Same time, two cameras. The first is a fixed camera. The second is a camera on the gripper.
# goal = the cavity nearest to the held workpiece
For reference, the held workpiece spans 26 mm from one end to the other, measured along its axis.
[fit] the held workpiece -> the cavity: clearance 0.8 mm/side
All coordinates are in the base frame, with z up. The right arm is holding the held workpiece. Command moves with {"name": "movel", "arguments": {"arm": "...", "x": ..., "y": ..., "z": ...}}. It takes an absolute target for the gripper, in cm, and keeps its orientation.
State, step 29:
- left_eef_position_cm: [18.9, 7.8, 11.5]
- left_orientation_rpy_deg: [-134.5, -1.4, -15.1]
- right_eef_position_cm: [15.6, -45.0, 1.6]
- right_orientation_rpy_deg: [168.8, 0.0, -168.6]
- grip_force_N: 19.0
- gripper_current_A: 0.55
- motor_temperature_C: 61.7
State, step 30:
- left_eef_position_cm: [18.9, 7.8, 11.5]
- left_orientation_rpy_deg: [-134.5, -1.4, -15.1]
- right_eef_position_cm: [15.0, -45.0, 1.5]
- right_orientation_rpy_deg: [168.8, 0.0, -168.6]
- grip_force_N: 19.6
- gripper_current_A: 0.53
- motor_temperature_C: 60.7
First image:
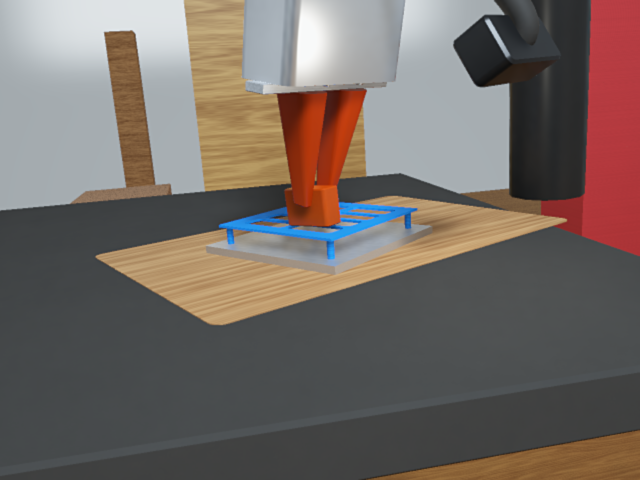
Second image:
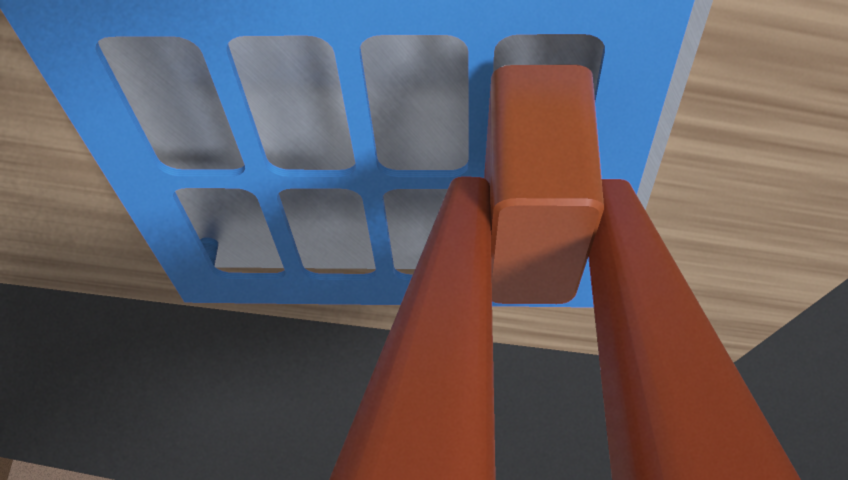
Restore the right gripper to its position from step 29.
{"name": "movel", "arguments": {"arm": "right", "x": 15.6, "y": -45.0, "z": 1.6}}

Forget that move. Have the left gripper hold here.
{"name": "movel", "arguments": {"arm": "left", "x": 18.9, "y": 7.8, "z": 11.5}}
